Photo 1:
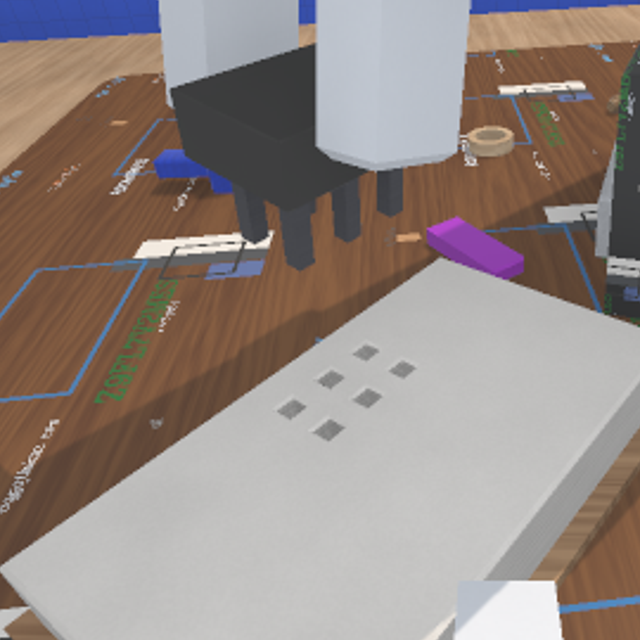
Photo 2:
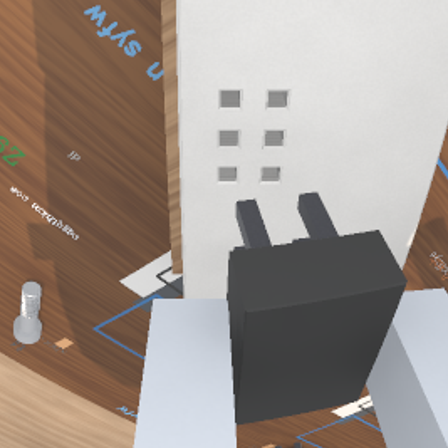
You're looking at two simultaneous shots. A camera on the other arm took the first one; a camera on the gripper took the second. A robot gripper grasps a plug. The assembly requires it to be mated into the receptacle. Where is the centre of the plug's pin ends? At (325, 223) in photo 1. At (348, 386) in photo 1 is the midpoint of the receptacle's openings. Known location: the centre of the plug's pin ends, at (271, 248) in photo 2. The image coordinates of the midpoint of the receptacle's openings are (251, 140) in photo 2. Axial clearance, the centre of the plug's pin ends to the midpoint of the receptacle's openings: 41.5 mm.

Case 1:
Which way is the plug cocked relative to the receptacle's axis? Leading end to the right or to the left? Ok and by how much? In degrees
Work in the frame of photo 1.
6 deg left

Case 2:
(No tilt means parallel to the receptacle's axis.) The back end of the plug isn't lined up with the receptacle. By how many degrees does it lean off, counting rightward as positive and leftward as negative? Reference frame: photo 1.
+6°

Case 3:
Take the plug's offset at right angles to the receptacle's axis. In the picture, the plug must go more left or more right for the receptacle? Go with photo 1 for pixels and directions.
More left

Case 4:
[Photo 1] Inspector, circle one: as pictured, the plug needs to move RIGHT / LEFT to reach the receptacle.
Left
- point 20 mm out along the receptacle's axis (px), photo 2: (257, 188)
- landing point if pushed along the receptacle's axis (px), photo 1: (358, 382)
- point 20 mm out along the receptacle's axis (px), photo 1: (332, 316)

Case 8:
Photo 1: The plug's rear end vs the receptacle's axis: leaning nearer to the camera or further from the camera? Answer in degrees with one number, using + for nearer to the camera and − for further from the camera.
7

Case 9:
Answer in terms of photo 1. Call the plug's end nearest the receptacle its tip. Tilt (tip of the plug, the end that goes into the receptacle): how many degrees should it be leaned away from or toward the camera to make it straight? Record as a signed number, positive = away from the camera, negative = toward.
-7°
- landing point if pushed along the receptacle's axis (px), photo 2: (256, 132)
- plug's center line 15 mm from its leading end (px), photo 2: (291, 305)
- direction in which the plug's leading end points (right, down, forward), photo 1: [-0.10, 0.74, 0.67]
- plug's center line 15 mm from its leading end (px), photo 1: (319, 153)

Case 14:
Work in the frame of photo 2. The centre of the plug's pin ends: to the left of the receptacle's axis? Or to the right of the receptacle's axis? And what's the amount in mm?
1.4 mm right

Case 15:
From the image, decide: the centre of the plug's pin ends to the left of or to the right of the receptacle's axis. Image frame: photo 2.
right
